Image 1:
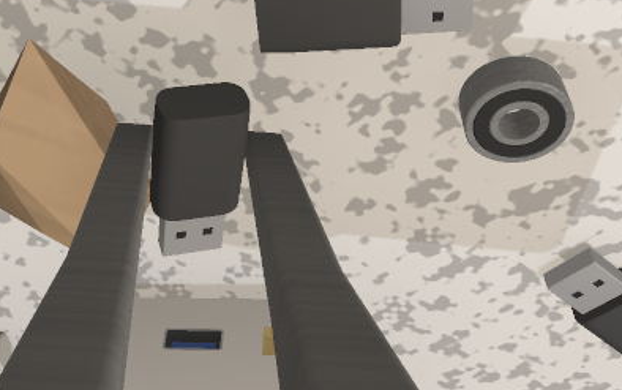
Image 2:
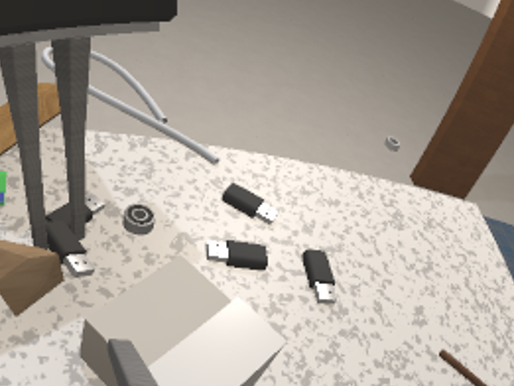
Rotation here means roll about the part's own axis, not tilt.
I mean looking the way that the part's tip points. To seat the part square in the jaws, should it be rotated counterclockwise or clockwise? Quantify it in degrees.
Clockwise, 15°

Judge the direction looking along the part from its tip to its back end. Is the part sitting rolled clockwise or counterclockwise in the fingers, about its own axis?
Clockwise

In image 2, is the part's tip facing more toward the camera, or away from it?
Toward

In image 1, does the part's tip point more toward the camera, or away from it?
Away
